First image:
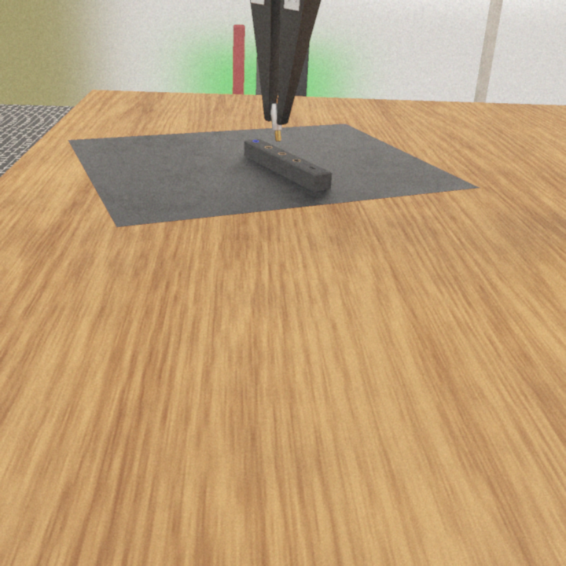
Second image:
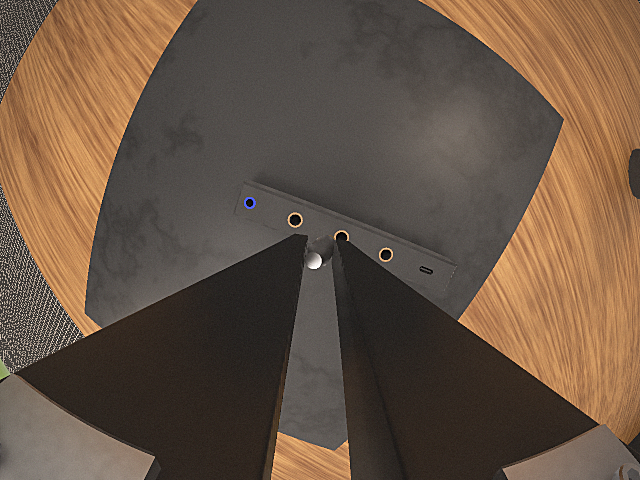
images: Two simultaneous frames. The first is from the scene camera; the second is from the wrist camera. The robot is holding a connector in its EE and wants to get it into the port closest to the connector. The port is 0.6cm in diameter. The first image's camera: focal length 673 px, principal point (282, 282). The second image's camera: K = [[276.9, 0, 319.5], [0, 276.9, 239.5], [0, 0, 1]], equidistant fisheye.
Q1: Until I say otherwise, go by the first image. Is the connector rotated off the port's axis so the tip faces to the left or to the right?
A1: right

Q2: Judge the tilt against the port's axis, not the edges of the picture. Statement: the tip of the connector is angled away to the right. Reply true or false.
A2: true

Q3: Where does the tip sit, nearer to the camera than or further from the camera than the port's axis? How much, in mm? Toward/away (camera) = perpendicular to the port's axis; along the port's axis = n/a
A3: 4.3 mm further

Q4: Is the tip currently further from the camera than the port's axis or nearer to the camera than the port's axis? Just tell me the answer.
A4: further

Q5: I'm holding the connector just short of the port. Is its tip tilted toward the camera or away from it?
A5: Toward the camera.

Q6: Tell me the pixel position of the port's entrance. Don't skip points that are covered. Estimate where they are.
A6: (282, 153)

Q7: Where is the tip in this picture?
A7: (278, 141)

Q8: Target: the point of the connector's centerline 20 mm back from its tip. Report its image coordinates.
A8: (276, 119)

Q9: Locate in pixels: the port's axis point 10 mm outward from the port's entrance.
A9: (282, 143)

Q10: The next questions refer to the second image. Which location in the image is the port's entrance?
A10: (341, 237)

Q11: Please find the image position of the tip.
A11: (330, 240)

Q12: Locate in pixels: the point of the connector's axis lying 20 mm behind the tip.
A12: (321, 250)

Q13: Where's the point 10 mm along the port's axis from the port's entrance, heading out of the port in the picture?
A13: (342, 242)

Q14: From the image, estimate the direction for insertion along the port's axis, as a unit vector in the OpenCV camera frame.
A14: [0.04, -0.23, 0.97]

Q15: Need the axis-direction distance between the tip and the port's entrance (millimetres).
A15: 10.6

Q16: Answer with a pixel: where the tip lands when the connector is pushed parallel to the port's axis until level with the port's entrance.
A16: (330, 235)

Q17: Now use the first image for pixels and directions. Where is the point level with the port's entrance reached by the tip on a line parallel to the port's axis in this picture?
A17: (277, 152)

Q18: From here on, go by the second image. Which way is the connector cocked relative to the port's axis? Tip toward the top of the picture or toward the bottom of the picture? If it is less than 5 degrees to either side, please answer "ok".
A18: ok

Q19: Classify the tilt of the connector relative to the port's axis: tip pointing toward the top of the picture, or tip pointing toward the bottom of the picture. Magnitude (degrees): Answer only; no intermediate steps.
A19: 1.2 degrees down

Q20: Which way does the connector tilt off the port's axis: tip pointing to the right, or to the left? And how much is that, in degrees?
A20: 9.9 degrees right
